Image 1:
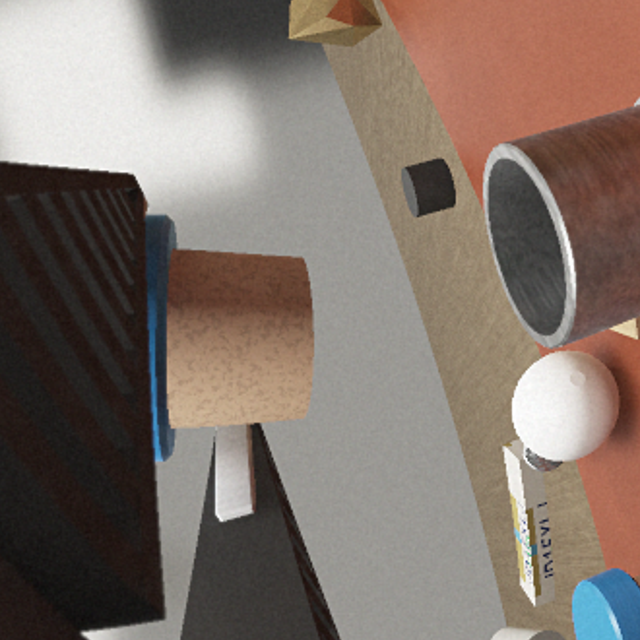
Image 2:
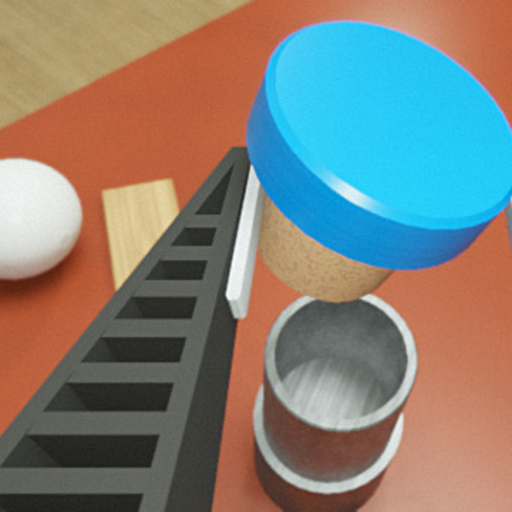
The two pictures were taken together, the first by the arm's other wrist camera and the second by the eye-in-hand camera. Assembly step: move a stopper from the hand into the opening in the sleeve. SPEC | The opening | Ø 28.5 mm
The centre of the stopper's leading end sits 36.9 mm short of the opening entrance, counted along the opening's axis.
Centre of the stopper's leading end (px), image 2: [325, 235]
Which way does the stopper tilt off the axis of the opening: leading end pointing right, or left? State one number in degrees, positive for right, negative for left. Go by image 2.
-15
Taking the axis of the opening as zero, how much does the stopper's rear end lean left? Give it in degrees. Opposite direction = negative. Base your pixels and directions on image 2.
-15
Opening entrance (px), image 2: [342, 353]
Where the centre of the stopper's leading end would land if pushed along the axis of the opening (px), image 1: [517, 276]
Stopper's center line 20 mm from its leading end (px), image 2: [370, 163]
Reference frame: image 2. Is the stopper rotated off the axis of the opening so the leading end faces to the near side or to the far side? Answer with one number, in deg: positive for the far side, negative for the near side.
-2
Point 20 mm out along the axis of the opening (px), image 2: [352, 304]
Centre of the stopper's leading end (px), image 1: [300, 337]
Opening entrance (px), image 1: [523, 247]
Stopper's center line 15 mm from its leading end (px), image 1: [205, 338]
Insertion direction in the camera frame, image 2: [-0.15, 0.67, 0.73]
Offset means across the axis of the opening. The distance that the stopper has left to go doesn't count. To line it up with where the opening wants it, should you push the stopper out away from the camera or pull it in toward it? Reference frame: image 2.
Pull in
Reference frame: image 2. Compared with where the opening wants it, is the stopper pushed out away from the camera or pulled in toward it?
Pushed out
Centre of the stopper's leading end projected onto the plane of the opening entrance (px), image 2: [311, 338]
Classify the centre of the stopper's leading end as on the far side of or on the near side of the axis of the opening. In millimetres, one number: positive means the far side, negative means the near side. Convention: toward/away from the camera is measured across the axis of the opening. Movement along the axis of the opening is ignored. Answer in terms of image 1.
6
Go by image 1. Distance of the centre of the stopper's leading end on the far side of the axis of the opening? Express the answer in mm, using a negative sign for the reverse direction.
6
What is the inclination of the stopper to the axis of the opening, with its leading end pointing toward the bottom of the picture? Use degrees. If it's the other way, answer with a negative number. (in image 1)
13
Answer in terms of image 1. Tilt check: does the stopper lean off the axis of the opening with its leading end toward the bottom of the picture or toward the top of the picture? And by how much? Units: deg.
13° down
